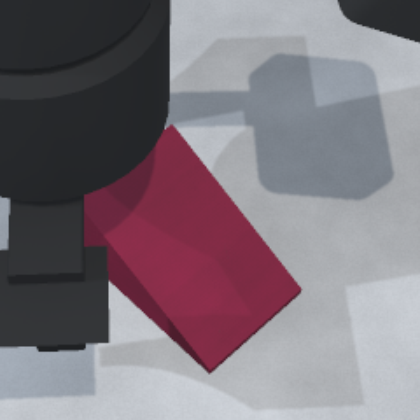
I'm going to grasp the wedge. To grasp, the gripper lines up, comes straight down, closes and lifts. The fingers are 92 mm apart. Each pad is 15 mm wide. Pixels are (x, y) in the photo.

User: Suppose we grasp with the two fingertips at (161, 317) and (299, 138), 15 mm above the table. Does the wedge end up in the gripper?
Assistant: Yes.
